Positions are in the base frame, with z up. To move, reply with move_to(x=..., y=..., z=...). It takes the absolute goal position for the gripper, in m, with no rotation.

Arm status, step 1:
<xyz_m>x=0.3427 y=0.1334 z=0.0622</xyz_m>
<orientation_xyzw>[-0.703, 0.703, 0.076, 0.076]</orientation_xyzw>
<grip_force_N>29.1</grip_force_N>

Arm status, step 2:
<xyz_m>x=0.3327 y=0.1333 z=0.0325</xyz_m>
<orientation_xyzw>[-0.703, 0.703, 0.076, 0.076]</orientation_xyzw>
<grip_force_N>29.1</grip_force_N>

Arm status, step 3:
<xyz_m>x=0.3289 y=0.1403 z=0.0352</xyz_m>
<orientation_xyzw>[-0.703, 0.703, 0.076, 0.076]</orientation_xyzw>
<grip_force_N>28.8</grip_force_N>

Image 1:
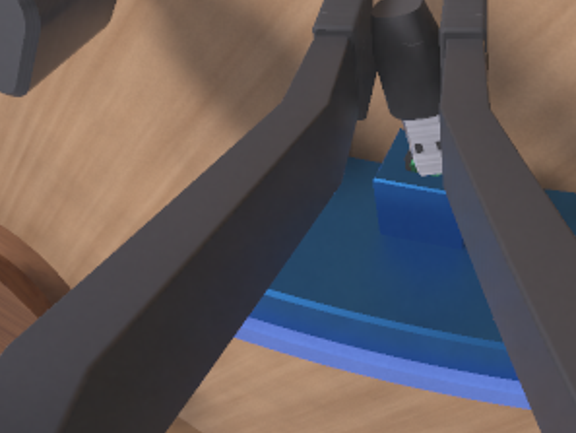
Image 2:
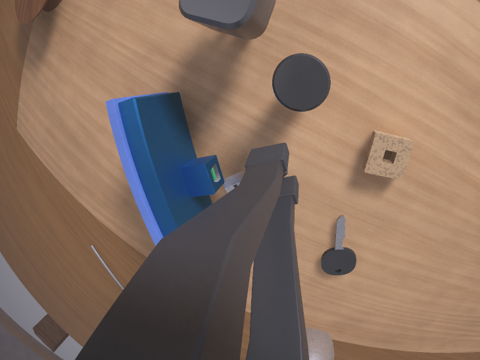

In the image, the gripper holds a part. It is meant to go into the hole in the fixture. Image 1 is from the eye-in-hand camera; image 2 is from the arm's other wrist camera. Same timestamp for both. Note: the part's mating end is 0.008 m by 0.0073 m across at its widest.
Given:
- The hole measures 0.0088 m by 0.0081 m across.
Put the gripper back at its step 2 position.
move_to(x=0.3327, y=0.1333, z=0.0325)
